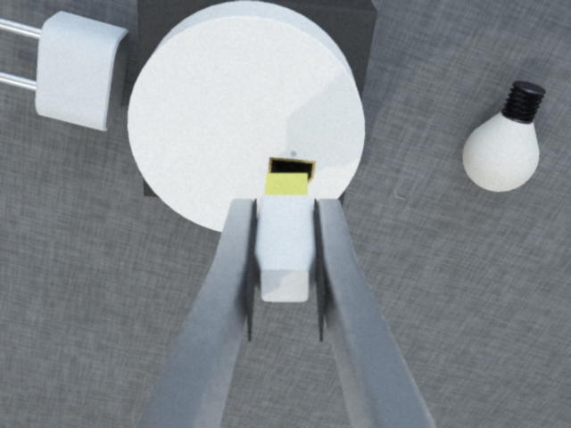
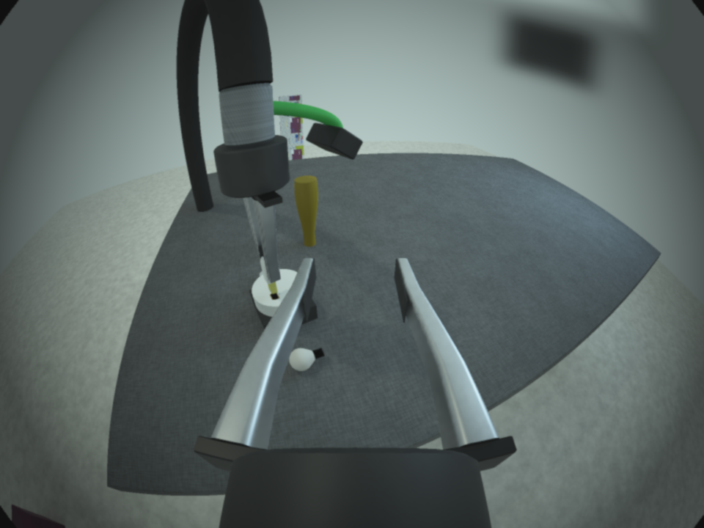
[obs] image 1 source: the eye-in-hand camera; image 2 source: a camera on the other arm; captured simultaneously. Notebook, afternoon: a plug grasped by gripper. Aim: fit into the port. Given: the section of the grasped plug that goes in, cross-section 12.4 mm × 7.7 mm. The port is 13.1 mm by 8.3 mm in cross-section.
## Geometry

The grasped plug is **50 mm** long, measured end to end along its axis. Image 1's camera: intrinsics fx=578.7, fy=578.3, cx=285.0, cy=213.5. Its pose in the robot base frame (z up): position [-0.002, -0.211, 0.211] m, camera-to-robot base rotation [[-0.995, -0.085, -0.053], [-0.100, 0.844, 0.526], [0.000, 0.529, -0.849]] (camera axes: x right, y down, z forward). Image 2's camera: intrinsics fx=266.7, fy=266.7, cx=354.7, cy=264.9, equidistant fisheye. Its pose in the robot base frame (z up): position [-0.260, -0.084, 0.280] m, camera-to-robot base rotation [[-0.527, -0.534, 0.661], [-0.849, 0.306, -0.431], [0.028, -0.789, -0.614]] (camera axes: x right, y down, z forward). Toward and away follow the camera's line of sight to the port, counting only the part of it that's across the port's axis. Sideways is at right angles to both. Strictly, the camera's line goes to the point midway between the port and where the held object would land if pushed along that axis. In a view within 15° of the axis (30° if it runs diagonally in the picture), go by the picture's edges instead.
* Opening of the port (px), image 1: (291, 172)
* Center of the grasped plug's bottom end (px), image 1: (286, 184)
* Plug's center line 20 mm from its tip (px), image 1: (285, 218)
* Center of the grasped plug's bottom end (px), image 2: (273, 290)
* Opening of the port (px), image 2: (274, 295)
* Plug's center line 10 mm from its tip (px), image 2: (271, 284)
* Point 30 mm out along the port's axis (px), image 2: (270, 277)
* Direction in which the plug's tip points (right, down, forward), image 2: [-0.03, 0.80, 0.60]
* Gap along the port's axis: 8.0 mm
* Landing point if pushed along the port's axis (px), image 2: (274, 295)
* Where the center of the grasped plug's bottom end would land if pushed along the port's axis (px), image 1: (286, 172)
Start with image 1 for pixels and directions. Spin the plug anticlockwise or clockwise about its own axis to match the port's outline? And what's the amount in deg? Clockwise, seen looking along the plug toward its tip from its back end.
6° clockwise
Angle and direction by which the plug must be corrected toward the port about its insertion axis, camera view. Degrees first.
6° clockwise
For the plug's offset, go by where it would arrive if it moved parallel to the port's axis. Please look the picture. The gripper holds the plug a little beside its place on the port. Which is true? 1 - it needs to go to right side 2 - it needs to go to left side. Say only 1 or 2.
1
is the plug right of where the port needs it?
no
